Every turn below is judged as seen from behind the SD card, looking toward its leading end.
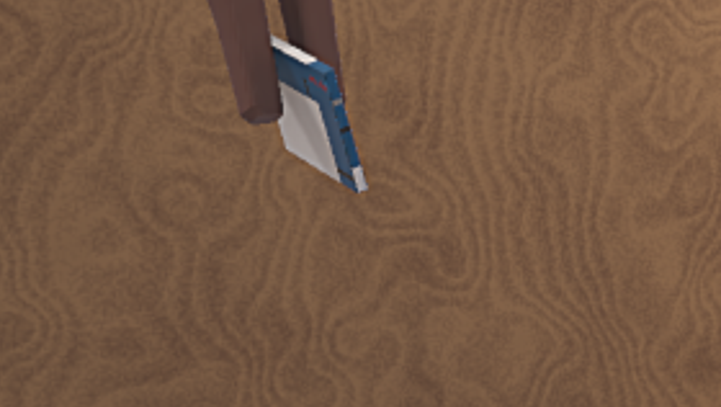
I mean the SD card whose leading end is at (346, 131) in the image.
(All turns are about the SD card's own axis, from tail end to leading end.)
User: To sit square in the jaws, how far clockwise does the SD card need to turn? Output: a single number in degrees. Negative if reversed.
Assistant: -17
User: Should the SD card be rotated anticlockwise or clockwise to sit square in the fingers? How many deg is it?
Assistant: anticlockwise, 17°
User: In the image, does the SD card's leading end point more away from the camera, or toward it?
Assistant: toward
